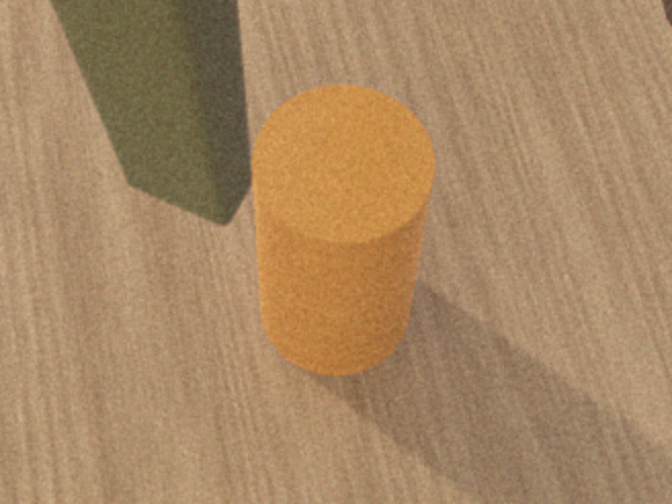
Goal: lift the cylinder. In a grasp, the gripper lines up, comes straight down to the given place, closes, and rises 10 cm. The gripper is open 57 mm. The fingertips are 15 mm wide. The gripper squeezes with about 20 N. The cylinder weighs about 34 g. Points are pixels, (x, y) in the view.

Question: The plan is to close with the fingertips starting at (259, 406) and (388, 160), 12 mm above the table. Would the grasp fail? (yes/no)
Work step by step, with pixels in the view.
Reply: Way in: clear.
The fingers overlap it by 45 mm from their tips.
Width at the pads: 28 mm
Once gripped, the pads press on it head-on.
Weight: about 34 g
Center of mass: (338, 240), 2 mm horizontally from the middle of where it's gripped
The pads can hold that.
Answer: no
